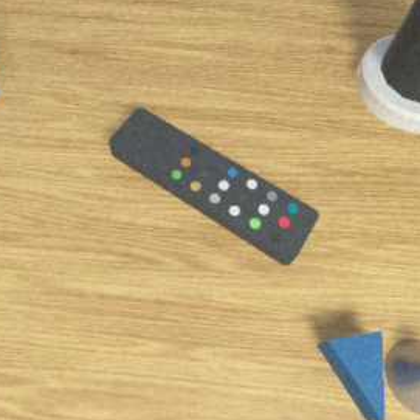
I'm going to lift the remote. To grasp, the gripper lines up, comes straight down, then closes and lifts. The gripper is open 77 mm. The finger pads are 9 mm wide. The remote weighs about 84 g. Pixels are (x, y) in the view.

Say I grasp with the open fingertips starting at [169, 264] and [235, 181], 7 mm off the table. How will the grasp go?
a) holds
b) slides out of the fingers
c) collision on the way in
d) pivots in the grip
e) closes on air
c
